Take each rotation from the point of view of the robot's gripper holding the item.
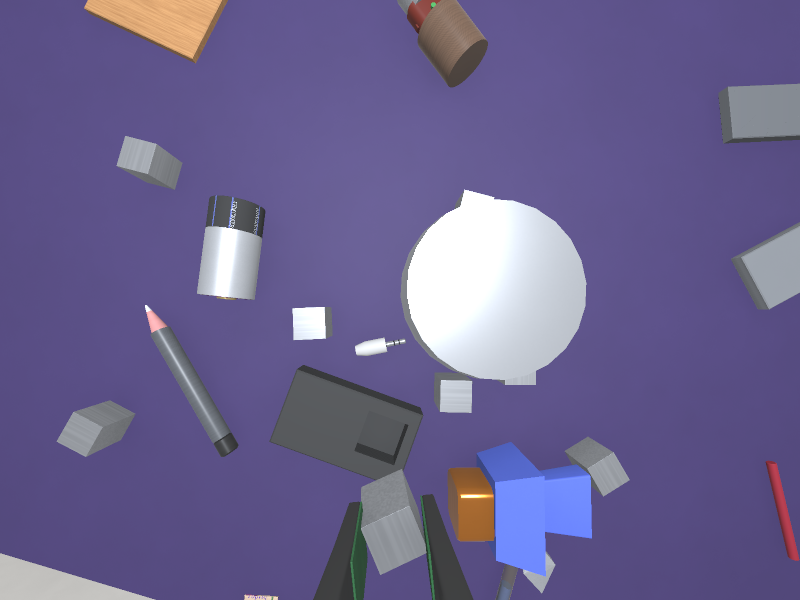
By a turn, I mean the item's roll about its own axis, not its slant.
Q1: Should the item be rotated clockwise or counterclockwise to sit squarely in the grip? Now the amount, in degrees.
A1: Clockwise, 16°
